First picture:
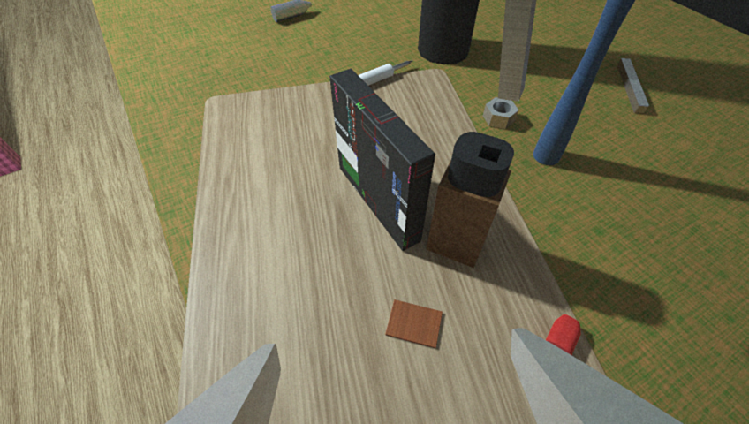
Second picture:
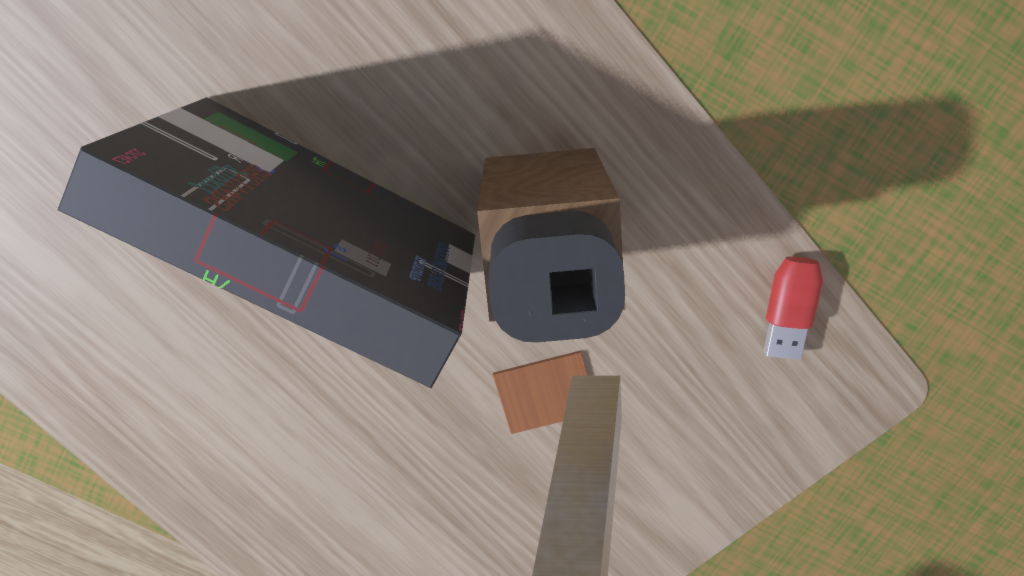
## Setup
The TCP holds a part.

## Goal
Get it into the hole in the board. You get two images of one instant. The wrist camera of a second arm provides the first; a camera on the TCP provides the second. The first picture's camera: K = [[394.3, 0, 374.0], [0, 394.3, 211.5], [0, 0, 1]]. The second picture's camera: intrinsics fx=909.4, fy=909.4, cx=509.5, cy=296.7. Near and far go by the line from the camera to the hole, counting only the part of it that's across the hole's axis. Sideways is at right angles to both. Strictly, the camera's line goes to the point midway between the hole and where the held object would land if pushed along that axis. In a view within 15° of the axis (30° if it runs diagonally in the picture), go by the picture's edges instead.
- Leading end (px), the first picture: (511, 94)
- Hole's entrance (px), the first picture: (490, 153)
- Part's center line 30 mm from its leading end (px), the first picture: (518, 29)
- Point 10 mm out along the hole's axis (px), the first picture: (494, 139)
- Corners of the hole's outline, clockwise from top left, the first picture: (483, 144), (502, 150), (497, 162), (478, 156)
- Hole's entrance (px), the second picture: (573, 291)
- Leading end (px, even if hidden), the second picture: (597, 394)
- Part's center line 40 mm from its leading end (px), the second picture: (578, 526)
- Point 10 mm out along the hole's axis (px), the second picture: (576, 306)
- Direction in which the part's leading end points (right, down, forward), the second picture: [0.16, -0.40, 0.90]
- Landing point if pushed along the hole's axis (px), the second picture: (581, 316)
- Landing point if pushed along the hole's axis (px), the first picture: (489, 161)
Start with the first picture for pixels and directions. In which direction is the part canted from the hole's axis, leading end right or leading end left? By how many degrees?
Right, 10°
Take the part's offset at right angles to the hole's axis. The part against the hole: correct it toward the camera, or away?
away
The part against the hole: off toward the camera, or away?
toward the camera
